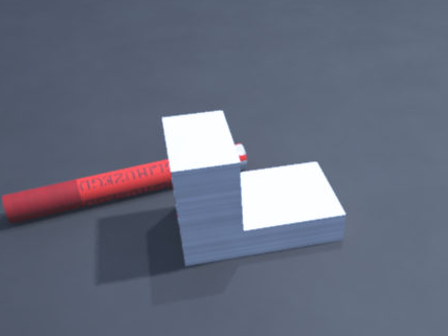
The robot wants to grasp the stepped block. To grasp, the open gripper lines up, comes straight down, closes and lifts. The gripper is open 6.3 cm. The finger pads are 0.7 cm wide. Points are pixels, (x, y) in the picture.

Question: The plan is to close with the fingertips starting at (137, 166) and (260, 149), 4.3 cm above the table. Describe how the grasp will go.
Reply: It's held firmly, and lifts cleanly.
